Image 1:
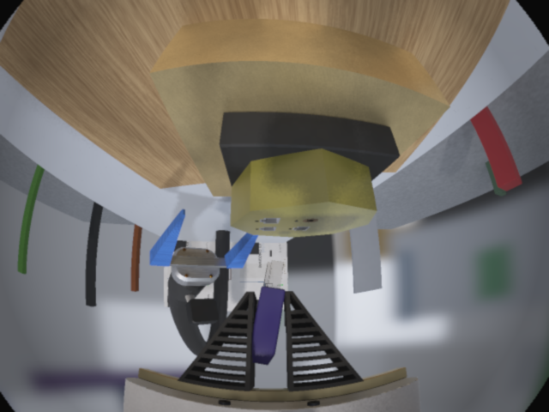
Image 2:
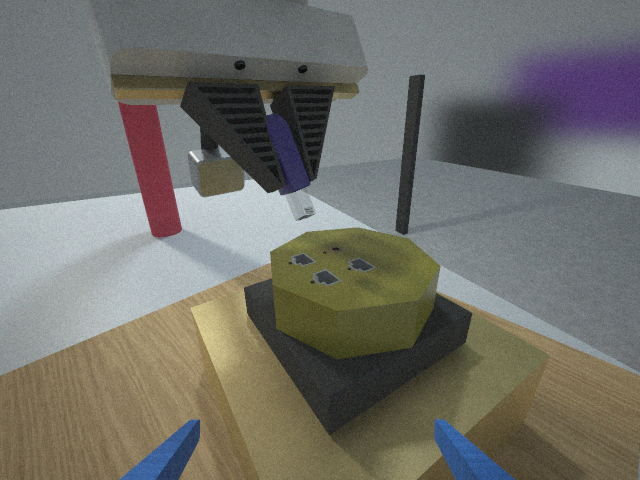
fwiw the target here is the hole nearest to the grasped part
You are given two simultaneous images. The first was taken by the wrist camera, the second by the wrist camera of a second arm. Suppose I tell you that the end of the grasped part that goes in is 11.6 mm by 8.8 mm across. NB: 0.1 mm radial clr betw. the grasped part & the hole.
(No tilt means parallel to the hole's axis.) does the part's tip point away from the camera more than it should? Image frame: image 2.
no

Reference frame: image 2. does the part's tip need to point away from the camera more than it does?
yes

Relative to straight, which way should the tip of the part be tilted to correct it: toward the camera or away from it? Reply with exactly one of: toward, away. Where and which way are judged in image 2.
away

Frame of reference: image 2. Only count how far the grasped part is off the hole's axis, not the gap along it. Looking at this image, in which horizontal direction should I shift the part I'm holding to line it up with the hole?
To the left.

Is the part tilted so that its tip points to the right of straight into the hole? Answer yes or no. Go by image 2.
yes

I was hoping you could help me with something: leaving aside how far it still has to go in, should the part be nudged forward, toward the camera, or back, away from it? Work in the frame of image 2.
forward

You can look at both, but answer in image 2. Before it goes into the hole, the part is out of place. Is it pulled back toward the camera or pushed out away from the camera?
Pushed out

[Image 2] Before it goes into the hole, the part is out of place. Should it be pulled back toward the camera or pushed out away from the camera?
Pulled back
